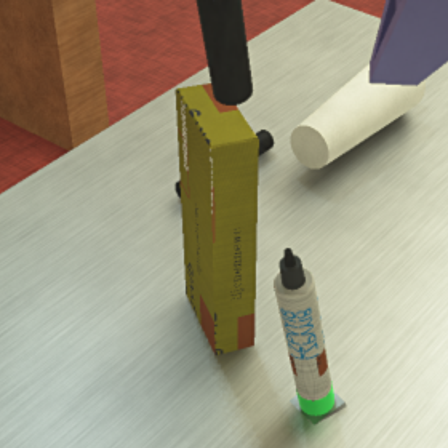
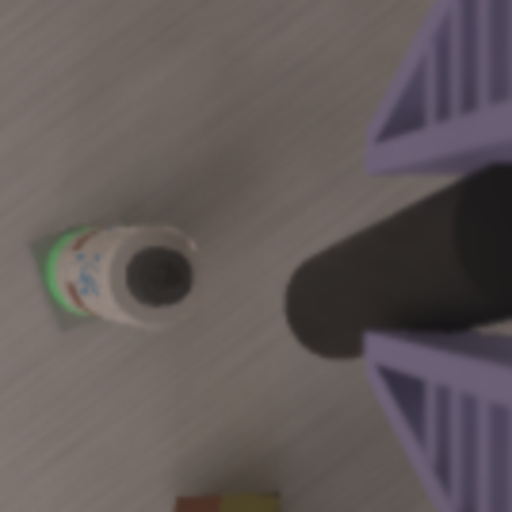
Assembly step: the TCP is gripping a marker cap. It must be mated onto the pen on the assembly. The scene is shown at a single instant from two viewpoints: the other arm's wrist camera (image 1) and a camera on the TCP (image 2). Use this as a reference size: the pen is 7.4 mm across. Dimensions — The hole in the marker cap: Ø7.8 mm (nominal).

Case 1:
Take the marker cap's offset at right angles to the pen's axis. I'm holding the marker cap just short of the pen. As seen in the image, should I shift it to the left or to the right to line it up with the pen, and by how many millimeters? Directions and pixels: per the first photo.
To the right, 5.7 mm
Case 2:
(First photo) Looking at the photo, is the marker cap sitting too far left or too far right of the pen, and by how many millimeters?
Too far left, 5.7 mm
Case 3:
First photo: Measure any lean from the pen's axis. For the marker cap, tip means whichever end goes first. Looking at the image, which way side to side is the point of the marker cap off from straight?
Left
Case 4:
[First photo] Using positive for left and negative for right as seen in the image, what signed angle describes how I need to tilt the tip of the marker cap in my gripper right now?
-2.8°
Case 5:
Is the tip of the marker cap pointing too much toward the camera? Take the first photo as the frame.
No
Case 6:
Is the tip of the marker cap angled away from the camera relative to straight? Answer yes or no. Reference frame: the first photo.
yes
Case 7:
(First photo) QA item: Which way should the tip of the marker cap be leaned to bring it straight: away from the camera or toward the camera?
The tip should be leaned 5.4° toward the camera.
